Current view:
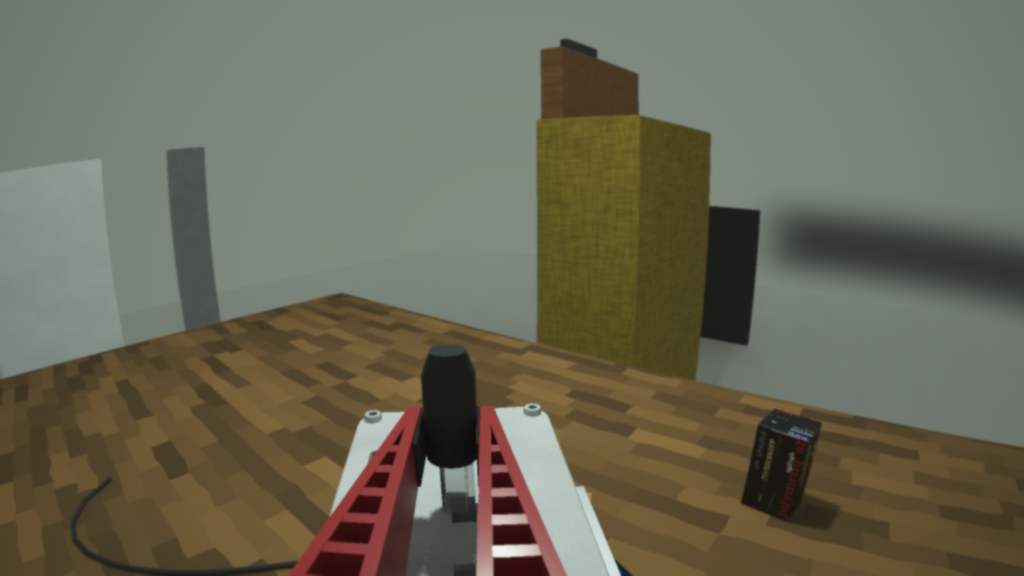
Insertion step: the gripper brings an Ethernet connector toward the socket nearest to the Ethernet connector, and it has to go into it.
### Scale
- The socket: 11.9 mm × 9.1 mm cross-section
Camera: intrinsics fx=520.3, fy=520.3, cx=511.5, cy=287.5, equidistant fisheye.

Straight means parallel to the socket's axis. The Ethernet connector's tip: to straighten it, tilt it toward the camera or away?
Away, by 5°.
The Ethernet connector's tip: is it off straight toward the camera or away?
Toward, by 5°.
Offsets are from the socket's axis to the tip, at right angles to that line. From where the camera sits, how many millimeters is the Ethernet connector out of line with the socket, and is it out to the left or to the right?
2.1 mm, to the left
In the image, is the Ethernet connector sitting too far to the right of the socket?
No
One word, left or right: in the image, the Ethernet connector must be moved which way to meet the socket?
right
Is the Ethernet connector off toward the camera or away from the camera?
away from the camera
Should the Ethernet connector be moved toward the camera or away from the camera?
toward the camera
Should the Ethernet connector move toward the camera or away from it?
toward
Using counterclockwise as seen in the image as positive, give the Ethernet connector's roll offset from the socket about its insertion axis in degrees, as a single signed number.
-4
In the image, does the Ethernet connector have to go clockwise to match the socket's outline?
No.
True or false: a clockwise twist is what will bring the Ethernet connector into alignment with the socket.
False
